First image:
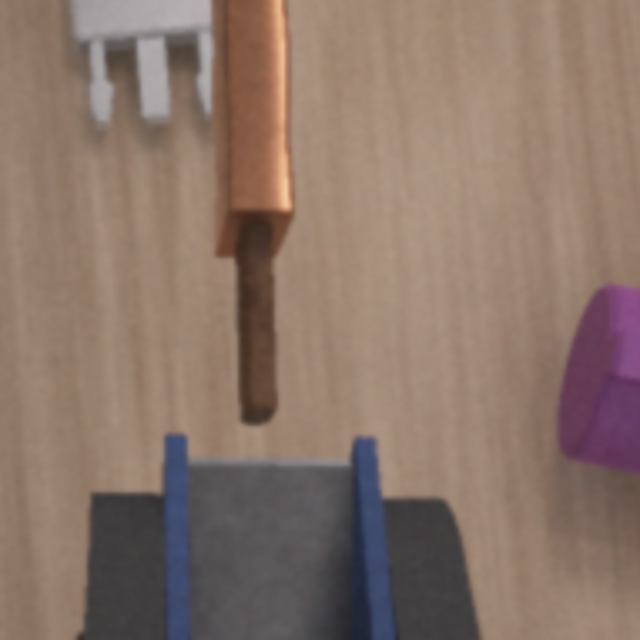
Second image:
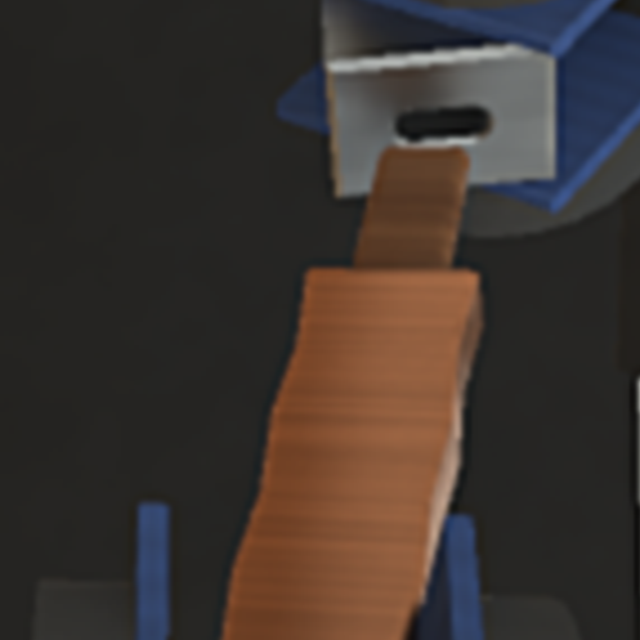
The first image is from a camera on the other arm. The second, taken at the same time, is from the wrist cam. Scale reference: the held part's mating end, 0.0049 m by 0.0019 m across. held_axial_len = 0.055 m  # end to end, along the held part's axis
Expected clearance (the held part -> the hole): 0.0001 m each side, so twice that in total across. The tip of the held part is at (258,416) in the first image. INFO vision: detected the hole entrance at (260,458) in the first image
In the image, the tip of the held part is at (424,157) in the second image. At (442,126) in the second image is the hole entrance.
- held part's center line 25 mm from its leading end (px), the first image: (247,20)
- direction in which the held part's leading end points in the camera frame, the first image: [0.01, 0.98, -0.19]
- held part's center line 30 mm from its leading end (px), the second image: (334,586)
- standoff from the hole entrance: 0.003 m
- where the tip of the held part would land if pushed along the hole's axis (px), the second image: (421,129)
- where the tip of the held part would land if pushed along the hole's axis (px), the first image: (257,458)

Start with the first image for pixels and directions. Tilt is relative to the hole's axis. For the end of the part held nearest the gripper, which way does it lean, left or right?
left

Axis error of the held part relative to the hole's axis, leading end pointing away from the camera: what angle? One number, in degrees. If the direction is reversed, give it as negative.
-10.8

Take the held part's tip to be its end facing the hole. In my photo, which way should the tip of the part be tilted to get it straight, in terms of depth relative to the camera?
Away from the camera

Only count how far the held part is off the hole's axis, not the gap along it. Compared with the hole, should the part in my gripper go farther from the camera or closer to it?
It should go closer to the camera.

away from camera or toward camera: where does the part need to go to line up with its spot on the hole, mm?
toward camera, 1 mm
